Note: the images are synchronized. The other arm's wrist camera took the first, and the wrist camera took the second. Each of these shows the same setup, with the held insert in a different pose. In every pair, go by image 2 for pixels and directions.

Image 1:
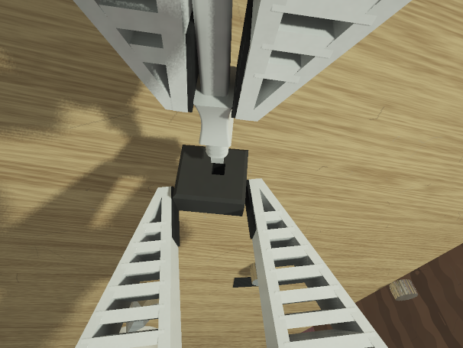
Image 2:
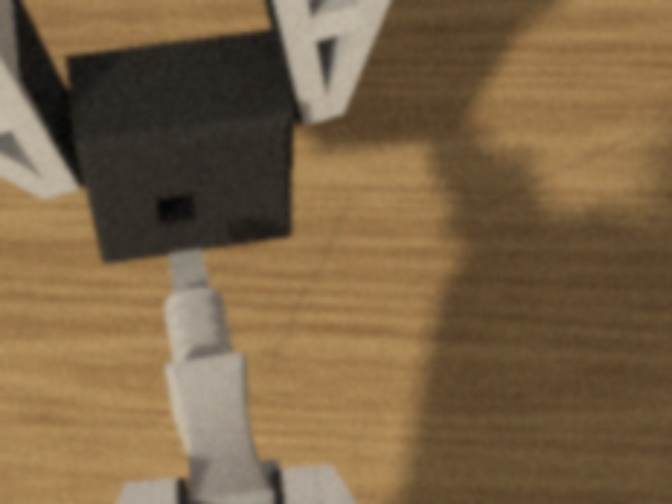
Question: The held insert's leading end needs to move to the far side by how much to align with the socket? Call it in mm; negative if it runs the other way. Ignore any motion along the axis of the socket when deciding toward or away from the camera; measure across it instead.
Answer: 0.0
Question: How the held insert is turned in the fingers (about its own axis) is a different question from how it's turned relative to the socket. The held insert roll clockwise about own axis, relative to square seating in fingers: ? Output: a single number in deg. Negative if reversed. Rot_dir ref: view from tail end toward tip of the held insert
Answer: 0
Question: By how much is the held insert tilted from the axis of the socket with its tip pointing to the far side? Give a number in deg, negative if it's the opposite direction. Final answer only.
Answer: 0
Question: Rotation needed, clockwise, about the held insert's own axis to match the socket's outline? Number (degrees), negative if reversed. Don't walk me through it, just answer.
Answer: 0
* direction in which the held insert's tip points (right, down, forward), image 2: [-0.18, -0.83, 0.52]

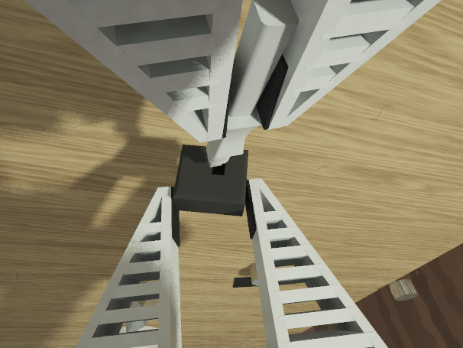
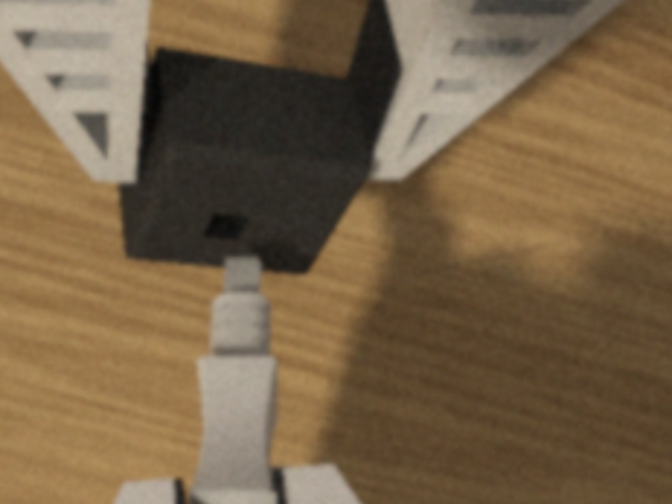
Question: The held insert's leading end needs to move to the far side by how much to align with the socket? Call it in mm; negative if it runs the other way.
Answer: -0.5
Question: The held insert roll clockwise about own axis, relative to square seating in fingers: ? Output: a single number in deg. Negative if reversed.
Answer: 0
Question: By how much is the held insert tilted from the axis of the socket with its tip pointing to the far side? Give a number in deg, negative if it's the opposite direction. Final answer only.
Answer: 8
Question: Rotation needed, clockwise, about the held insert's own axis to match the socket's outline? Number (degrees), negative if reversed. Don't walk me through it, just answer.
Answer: 20
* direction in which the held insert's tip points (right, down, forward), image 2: [0.01, -0.82, 0.58]

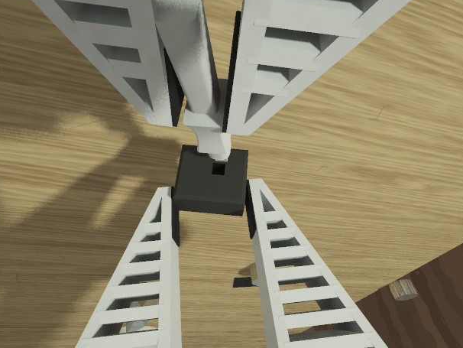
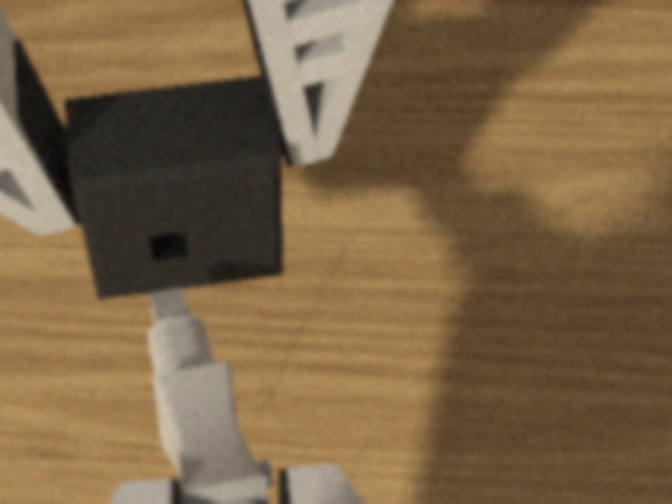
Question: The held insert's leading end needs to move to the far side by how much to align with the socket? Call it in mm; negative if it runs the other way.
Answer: -1.2
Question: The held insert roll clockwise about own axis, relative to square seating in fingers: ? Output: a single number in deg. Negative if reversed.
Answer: 1
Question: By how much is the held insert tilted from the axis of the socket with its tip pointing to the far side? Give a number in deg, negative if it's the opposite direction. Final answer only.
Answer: 9
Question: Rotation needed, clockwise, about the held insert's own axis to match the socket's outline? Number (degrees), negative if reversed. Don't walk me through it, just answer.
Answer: -2
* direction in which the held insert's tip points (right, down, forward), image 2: [-0.24, -0.70, 0.67]

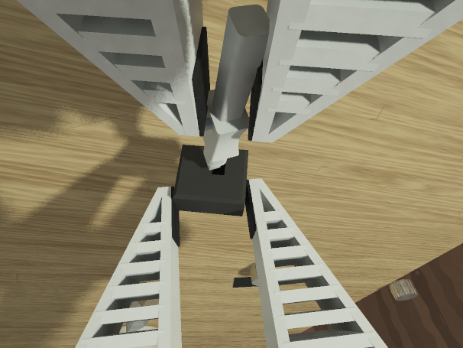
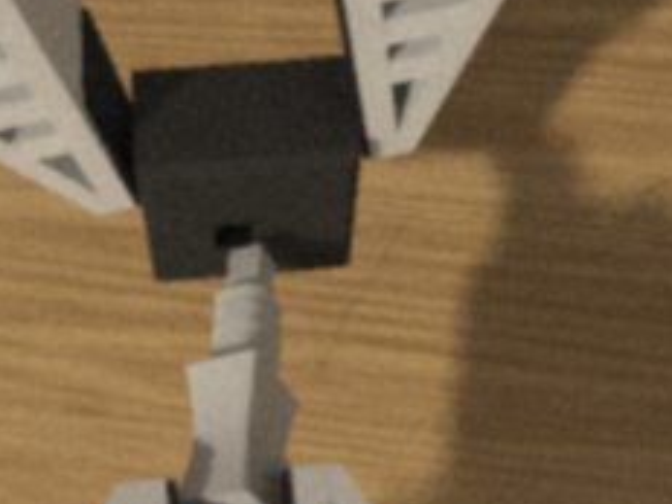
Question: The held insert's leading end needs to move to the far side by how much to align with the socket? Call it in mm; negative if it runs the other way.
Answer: -0.3
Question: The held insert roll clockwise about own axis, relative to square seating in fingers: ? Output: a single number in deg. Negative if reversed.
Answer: -24
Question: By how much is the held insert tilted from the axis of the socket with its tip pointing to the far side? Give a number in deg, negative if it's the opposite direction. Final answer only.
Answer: 4
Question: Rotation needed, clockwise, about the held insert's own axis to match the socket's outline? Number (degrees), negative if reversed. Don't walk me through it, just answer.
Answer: 25
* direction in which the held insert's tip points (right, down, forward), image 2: [0.04, -0.85, 0.53]

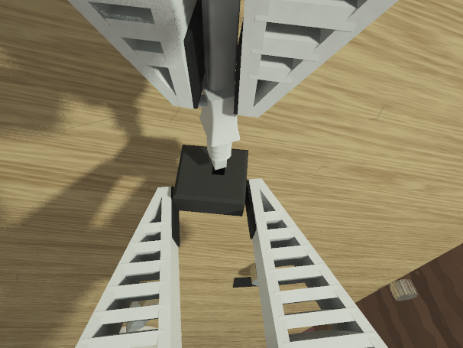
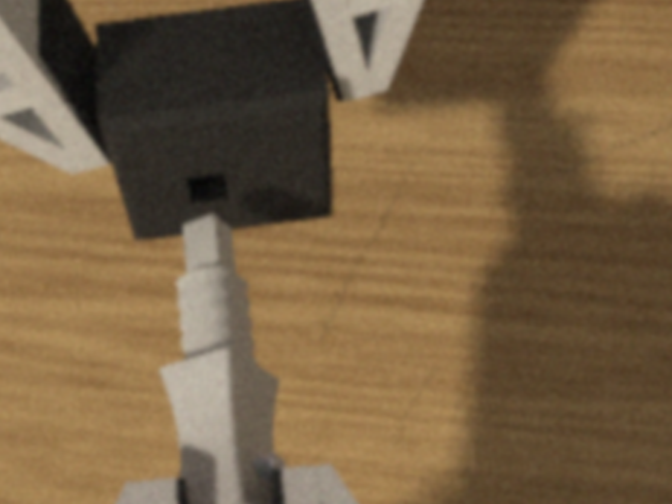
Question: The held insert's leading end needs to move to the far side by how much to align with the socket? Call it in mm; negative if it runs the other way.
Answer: 1.2
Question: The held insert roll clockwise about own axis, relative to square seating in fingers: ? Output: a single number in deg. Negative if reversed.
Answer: -28
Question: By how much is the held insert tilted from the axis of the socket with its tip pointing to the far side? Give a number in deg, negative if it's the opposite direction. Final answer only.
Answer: -8
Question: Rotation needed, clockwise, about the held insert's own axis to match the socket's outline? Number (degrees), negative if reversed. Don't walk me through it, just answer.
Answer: 24
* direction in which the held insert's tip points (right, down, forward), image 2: [-0.10, -0.93, 0.35]

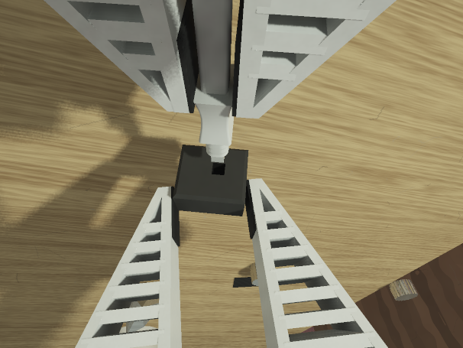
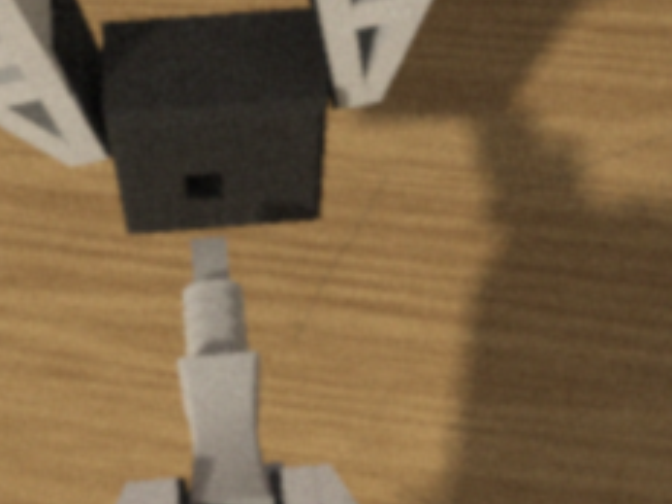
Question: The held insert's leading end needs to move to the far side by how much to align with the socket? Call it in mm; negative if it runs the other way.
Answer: 0.0
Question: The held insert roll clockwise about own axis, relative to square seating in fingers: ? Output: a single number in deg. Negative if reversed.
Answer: 0
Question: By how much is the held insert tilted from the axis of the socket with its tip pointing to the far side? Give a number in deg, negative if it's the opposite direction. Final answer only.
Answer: 0
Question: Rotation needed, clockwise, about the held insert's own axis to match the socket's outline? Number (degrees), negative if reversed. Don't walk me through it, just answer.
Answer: 0
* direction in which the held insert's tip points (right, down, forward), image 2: [-0.10, -0.88, 0.47]
